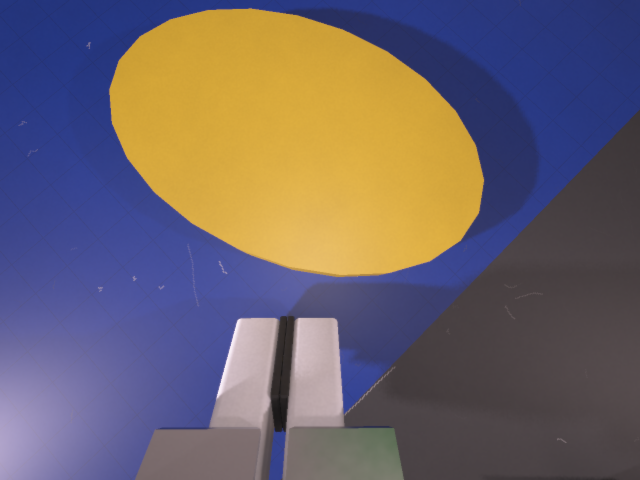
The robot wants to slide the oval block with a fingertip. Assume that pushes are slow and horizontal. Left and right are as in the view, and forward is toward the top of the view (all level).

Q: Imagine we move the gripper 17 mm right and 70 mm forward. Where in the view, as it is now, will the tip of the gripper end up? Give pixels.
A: (336, 135)

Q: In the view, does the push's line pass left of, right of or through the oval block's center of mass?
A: Right of it

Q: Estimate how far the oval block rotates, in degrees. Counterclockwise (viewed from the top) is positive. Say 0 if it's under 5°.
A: 26

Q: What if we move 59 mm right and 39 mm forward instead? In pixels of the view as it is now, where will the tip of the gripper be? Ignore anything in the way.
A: (457, 219)
